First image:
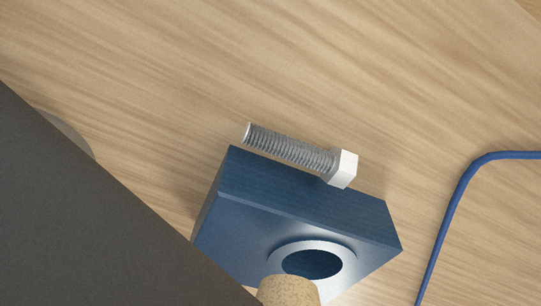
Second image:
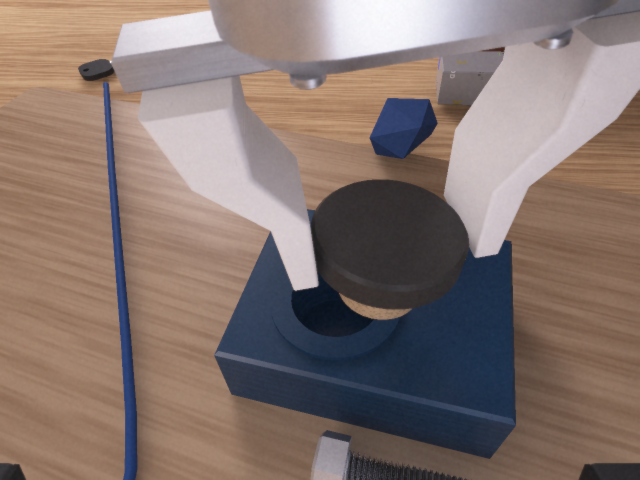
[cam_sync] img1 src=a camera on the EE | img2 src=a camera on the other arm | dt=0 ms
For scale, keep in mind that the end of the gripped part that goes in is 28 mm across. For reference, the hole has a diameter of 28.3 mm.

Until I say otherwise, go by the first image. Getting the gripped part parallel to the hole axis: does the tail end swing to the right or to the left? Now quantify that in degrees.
right, 4°
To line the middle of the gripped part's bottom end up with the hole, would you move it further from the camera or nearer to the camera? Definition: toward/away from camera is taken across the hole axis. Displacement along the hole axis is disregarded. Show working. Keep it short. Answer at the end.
The first image: leading end at [288, 287], hole at [311, 265]
The second image: leading end at [378, 284], hole at [335, 297]
Let g be the gap along the axis, d the offset away from the first image's camera, and s the offset to the right in the first image
s ≈ -10.4 mm
In the first image it looks 8.0 mm out along the axis: 0.89 g + 0.46 d + 0.02 s = 8.0
In the second image it looks 3.3 mm out along the axis: 0.57 g + 0.79 d - 0.21 s = 3.3
Solving: g = 13.5 mm, d = -8.4 mm
So: further
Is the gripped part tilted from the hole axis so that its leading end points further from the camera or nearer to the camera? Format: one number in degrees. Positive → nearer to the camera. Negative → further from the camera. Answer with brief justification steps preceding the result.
If it were straight, the gripped part would be seen about 66° from end-on
It's seen about 68° from end-on
Its tail end leans 68 - 66 = 2° further from the camera, so its leading end points nearer to the camera
So: 2
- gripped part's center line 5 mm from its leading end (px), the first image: [287, 300]
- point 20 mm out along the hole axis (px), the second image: [334, 256]
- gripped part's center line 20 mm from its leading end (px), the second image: [387, 235]
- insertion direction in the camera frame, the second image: [0.04, 0.67, 0.74]
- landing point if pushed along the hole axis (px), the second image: [375, 311]
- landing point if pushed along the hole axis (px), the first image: [288, 256]
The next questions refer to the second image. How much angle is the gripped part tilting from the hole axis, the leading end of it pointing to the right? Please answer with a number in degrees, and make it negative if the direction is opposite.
-4
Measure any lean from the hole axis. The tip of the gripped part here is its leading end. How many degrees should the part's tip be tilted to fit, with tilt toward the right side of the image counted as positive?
4°
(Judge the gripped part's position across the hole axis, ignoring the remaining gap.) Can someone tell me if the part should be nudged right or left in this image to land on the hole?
It should be nudged left.
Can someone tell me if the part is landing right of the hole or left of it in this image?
It's landing right of it.
